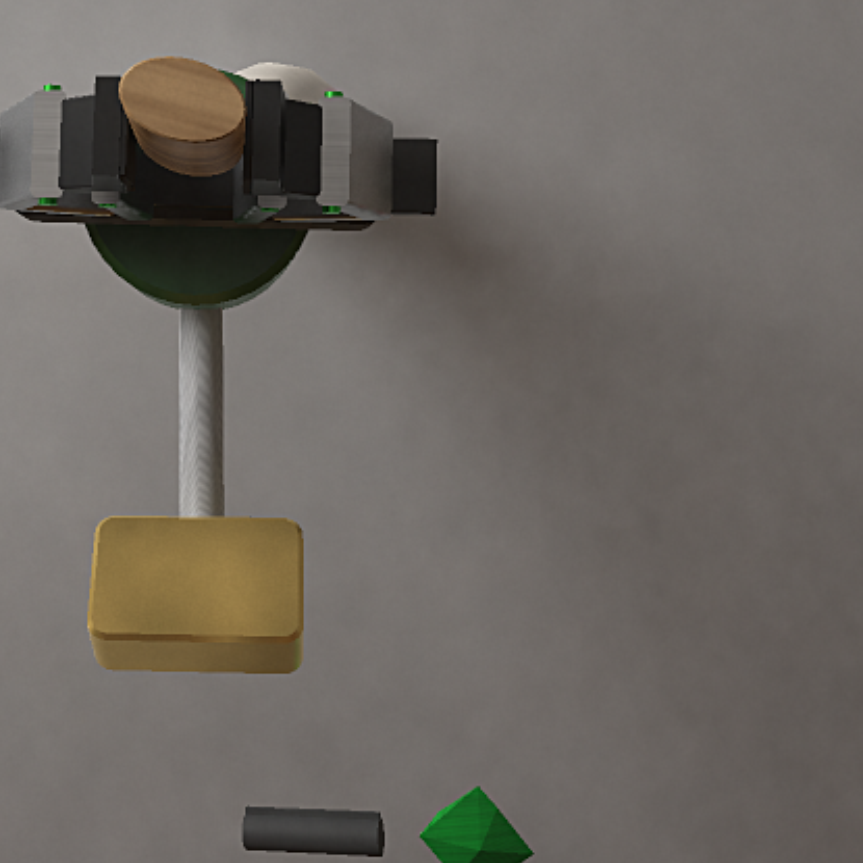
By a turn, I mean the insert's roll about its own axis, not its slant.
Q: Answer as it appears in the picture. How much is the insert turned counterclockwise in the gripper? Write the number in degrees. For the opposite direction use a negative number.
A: -14
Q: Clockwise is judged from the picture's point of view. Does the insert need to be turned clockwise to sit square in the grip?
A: No
